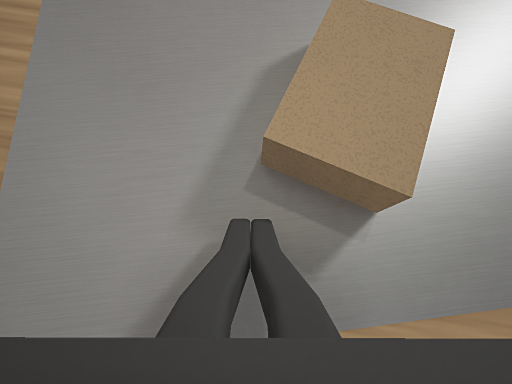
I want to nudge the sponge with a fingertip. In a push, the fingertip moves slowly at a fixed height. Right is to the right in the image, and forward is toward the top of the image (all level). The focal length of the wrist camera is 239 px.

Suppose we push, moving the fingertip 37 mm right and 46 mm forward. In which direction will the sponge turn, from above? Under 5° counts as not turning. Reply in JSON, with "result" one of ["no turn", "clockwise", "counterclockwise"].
{"result": "no turn"}

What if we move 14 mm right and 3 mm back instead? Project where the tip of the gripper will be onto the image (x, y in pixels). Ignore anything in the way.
[281, 236]
